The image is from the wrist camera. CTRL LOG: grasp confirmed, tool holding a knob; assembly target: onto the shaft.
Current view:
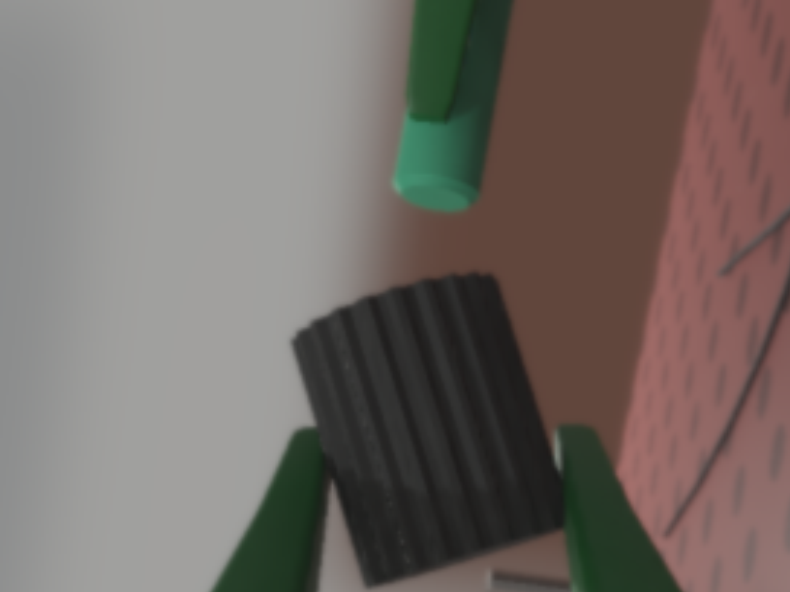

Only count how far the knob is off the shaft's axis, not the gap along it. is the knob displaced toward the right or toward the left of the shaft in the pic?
toward the left

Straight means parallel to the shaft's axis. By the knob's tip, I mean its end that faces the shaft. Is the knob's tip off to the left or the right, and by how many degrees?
The left, 27°

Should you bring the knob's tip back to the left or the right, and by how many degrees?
The right, 27°

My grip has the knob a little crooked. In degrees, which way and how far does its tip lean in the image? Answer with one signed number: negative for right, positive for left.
27°

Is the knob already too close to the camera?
Yes
